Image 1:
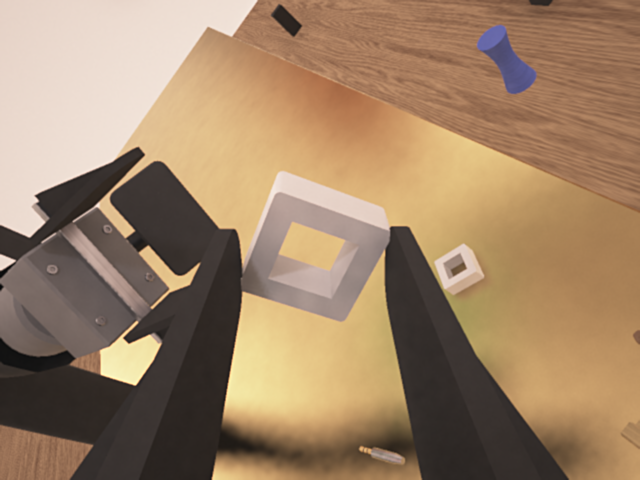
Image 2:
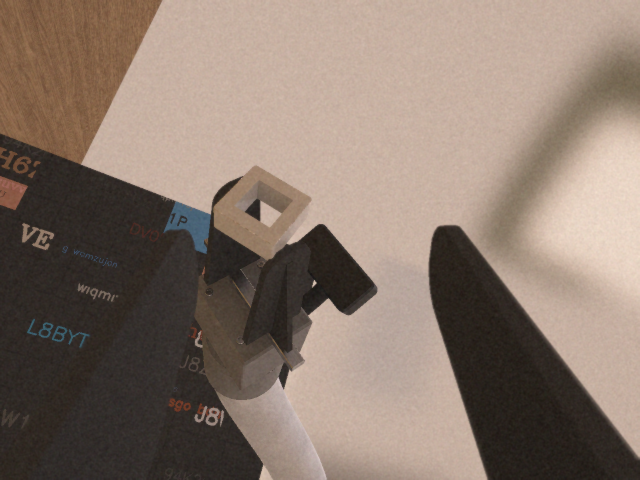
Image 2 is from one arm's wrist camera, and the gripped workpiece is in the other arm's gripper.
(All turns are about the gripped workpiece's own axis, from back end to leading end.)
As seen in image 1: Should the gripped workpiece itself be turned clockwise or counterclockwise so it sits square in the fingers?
counterclockwise
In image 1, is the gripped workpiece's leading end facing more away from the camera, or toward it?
away
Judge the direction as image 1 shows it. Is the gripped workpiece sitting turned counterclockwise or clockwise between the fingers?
clockwise
